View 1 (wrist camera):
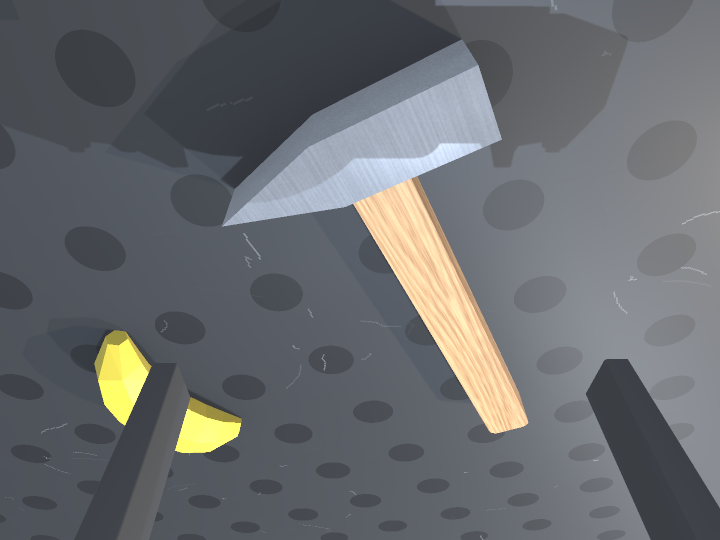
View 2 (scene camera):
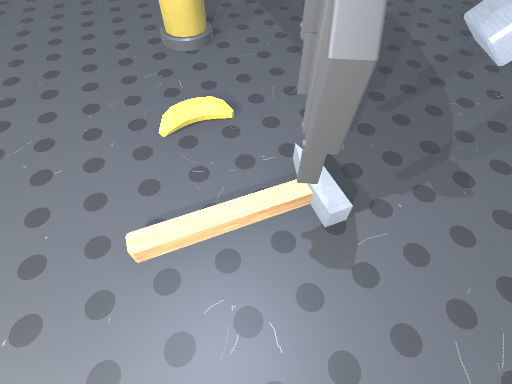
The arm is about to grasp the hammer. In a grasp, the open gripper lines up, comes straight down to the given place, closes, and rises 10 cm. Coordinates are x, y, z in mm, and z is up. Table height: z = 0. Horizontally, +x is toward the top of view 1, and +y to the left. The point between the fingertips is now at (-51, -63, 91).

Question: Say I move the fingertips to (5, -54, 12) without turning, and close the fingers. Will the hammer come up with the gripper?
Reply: No.

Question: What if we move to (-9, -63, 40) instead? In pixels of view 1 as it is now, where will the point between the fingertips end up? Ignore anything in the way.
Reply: (384, 129)
